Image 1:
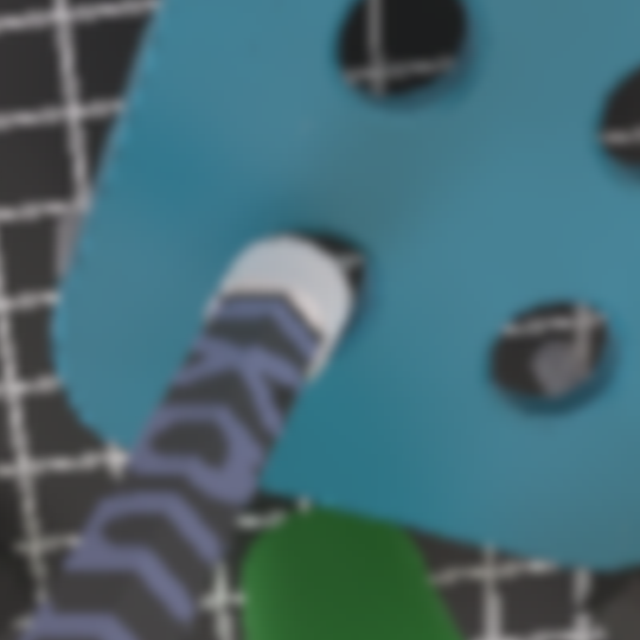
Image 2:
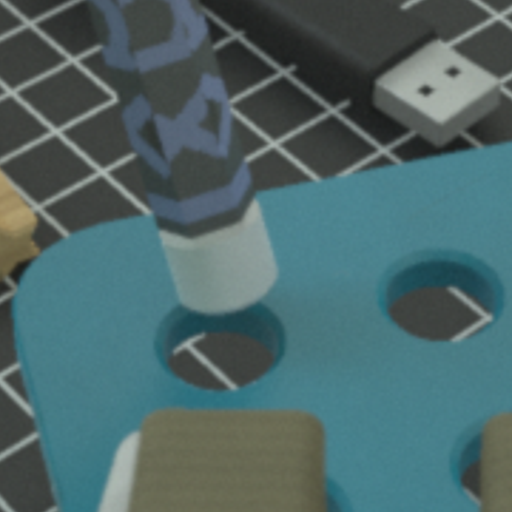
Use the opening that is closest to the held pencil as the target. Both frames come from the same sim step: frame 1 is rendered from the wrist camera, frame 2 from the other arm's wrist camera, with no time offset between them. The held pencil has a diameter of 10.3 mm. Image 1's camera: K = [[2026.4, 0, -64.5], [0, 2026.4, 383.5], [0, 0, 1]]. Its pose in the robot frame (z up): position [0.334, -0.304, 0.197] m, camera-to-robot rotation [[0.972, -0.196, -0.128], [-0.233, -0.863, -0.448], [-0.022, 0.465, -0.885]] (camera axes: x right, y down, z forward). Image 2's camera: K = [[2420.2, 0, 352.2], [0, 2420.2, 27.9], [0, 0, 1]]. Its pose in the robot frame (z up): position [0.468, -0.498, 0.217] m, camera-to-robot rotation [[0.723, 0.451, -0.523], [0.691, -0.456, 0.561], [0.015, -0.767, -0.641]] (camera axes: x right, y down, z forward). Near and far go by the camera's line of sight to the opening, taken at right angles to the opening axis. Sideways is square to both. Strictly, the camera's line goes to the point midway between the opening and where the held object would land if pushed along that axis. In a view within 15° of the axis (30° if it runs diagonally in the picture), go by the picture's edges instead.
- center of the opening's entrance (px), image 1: (307, 297)
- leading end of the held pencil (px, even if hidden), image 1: (290, 288)
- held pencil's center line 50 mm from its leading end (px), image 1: (109, 632)
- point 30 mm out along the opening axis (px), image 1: (363, 469)
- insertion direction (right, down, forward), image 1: [0.02, -0.47, 0.88]
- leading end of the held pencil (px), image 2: (230, 291)
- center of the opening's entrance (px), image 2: (220, 341)
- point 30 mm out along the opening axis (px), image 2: (213, 120)
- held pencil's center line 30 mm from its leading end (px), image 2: (151, 27)
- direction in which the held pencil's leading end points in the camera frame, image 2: [0.23, 0.89, 0.40]
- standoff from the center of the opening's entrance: 0.004 m
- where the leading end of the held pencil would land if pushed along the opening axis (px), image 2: (231, 318)
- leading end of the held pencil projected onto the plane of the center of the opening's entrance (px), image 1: (284, 269)

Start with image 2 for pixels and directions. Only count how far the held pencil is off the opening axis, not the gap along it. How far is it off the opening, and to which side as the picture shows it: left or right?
1 mm to the right

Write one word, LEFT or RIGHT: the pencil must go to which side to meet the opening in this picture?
LEFT

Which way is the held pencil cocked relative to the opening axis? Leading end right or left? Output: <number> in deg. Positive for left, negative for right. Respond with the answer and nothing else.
-13

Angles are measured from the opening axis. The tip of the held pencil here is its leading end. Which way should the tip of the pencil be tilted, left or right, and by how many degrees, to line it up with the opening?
Left, 13 degrees

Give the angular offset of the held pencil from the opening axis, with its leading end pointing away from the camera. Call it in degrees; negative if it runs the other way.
-17

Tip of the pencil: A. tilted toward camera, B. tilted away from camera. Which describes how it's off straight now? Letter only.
A

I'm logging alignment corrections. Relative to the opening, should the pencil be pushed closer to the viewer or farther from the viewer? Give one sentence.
It should be pushed closer to the viewer.

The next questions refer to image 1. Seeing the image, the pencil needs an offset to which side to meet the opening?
The right

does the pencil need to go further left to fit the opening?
no
